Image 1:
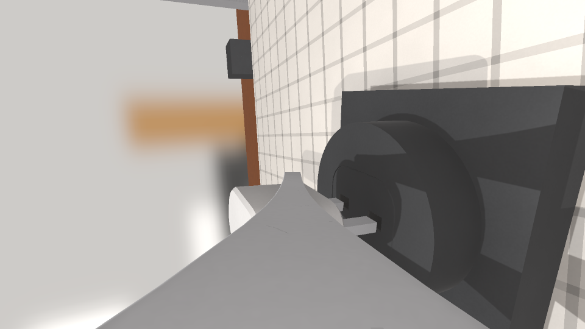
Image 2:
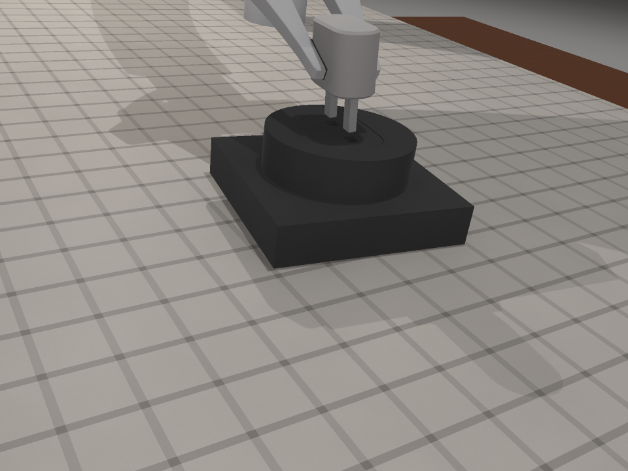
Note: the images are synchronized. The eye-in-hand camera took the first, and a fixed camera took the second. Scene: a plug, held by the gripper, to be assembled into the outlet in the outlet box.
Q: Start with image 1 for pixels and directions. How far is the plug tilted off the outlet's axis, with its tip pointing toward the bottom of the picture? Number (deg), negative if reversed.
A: 3
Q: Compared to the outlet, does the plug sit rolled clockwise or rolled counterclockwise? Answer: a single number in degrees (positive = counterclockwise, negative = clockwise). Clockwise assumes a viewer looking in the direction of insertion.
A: 0
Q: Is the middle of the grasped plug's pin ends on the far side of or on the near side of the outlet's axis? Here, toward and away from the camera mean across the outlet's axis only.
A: near side
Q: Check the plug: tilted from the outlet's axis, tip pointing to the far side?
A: yes
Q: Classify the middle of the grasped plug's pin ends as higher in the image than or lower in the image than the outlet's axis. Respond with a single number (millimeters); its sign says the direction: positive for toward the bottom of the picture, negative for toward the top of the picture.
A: 1
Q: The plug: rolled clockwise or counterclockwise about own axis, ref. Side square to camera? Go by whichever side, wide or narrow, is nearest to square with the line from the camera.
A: clockwise
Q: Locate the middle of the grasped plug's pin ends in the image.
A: [354, 213]
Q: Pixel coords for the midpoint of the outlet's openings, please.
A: [357, 210]
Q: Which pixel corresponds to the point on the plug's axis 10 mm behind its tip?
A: [334, 215]
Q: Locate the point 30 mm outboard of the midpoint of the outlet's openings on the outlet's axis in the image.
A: [294, 222]
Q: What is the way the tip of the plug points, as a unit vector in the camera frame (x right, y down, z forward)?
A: [0.91, -0.03, 0.41]
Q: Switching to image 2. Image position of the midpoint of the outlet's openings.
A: [340, 130]
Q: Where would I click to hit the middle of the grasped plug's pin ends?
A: [339, 123]
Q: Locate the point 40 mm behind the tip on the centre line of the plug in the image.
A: [344, 42]
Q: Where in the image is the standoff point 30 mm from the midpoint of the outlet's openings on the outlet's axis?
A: [349, 71]
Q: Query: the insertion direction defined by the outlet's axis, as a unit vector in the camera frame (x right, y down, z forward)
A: [-0.11, 0.87, 0.48]
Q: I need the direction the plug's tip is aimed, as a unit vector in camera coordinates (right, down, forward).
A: [-0.04, 0.87, 0.49]
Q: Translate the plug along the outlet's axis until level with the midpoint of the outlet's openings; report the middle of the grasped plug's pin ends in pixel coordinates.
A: [338, 129]
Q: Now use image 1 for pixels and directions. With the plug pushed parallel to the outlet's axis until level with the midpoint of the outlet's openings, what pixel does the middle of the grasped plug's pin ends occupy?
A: [360, 211]
